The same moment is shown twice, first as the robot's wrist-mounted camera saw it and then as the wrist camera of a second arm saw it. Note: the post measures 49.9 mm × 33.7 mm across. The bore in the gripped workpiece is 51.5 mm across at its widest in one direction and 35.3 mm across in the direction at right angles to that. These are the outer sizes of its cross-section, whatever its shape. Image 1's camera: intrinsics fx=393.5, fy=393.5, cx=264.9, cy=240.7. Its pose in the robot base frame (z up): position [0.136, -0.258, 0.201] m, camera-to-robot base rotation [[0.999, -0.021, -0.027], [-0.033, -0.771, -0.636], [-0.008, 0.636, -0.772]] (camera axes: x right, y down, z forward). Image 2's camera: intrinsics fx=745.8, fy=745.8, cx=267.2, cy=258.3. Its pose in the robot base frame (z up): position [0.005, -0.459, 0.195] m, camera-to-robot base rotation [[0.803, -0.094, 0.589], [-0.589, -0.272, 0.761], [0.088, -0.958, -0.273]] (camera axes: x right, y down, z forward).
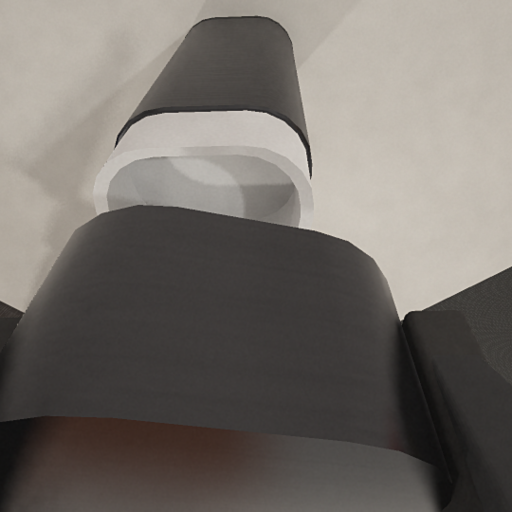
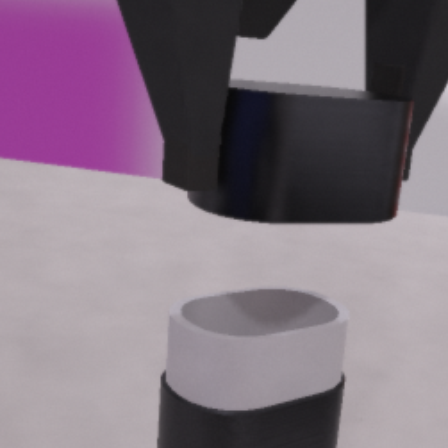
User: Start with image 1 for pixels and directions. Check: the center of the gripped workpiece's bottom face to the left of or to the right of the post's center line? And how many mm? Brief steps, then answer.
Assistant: Leading end at [227, 305], post at [205, 214]
Gap along the axis ≈ 28.1 mm
Pushed straight on, it lands at [237, 212]
Its miss has a component of 31.9 px right
Scale that way ≈ 4.38 px/mm
Offset = 31.9 / 4.38 = 7.3 mm
Final answer: 7.3 mm right
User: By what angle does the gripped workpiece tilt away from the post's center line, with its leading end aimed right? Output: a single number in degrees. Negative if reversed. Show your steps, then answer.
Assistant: Leading end at [227, 305]
20 mm back along its center line: [216, 419]
If it were straight, that would be at [215, 418]
The difference has a component of 0.8 px right
At about 7.4 px/mm, that's 0.8 / 7.4 = 0.1 mm
Its rear end leans asin(0.1 / 20) = 0° that way
Final answer: 0
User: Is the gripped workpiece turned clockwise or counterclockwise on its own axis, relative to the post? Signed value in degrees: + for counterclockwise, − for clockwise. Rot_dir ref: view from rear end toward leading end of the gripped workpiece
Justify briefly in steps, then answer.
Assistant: Across its leading end, its midline runs from [61, 281] to [377, 327]
Matched to the post, that would run from [70, 308] to [387, 302]
So it's rolled about 14° clockwise
Final answer: -14
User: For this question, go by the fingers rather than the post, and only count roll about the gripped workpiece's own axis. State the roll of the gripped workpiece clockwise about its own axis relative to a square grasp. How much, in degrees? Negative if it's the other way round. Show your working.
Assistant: Across its leading end, its midline runs from [61, 281] to [377, 327]
Square in the fingers, that would run from [70, 308] to [387, 302]
So it's rolled about 14° clockwise
Final answer: 14
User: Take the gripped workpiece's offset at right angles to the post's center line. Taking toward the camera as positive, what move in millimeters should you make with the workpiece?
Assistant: -2.1 mm
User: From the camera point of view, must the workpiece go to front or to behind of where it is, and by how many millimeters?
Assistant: To behind, 2.1 mm
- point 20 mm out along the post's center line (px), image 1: [191, 275]
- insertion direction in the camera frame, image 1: [0.01, -0.64, 0.77]
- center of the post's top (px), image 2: [261, 310]
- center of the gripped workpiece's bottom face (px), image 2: [293, 205]
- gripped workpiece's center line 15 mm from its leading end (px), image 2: [299, 148]
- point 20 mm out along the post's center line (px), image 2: [268, 238]
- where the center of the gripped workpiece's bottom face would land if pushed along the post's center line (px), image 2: [283, 306]
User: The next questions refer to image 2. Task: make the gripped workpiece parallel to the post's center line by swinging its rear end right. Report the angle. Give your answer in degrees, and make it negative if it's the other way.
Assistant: -1
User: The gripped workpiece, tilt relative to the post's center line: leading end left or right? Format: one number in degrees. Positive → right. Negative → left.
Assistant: -1
